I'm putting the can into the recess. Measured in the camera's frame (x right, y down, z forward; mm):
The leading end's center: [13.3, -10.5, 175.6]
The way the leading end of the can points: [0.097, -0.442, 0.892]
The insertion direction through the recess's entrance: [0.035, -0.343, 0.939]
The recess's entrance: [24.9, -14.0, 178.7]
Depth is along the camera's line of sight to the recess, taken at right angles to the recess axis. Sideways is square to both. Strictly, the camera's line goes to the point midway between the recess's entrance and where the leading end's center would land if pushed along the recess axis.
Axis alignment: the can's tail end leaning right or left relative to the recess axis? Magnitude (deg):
Left, 5.1°
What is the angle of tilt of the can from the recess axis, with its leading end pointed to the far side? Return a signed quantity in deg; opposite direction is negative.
-5.1
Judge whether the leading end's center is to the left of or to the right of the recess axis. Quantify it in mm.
Left, 11.6 mm
